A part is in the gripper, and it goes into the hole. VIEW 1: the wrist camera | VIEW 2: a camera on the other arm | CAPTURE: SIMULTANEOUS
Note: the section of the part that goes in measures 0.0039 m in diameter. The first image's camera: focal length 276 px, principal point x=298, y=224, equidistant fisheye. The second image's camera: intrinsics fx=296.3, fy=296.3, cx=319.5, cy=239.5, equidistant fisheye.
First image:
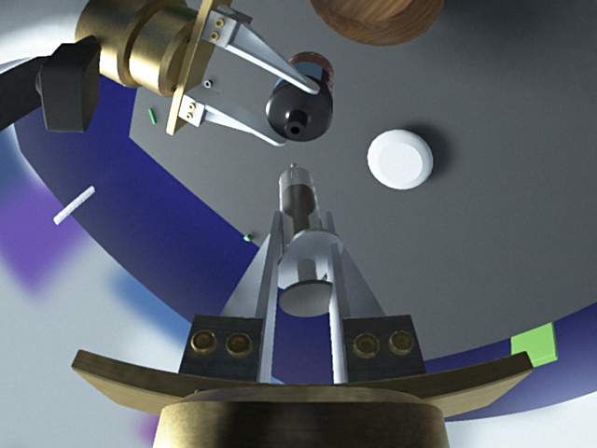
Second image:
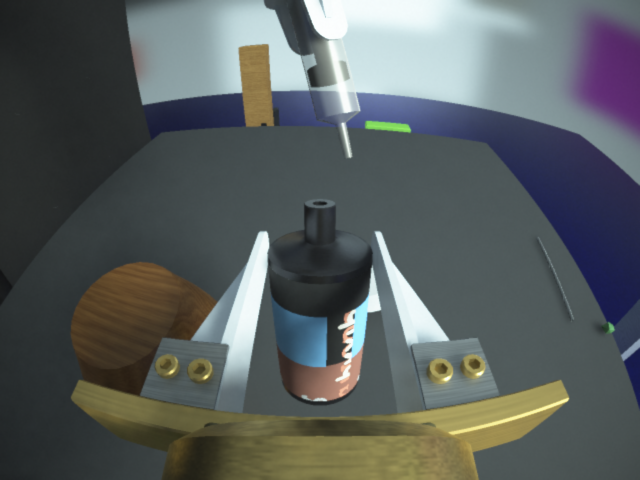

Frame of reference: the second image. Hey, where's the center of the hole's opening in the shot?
x=320, y=203
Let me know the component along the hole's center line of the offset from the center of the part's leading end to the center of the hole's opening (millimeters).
15
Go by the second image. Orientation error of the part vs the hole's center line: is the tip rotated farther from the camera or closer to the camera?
Closer
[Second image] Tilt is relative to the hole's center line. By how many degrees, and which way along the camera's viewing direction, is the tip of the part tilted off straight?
4.5° toward the camera
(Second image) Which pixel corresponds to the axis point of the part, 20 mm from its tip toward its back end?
x=335, y=104
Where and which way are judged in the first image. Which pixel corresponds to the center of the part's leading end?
x=294, y=165
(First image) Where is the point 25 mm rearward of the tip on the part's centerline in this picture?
x=297, y=192
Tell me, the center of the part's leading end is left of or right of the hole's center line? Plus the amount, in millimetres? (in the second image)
10 mm right
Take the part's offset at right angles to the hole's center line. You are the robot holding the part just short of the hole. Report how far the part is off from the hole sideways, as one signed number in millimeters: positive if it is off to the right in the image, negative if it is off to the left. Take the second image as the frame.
+10 mm
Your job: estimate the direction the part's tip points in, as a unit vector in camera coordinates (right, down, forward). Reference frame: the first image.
[-0.07, -0.67, 0.74]
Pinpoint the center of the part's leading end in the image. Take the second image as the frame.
x=348, y=157
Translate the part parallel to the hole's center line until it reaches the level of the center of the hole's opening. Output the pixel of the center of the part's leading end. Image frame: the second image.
x=347, y=198
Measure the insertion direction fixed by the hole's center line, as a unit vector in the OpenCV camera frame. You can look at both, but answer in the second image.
[0.00, 0.91, 0.41]
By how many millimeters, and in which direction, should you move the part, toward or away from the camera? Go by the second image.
7 mm toward the camera
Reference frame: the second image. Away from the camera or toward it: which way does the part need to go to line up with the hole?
toward
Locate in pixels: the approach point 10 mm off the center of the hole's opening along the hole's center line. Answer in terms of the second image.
x=320, y=175
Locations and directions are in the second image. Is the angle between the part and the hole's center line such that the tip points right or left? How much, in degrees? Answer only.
13.5° right
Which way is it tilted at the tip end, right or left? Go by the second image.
right
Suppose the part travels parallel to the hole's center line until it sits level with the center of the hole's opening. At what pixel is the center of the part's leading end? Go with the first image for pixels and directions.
x=297, y=148
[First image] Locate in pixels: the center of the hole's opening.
x=295, y=130
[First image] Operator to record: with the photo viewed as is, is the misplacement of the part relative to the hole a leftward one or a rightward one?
Rightward
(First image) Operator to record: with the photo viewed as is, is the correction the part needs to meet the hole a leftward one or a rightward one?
Leftward
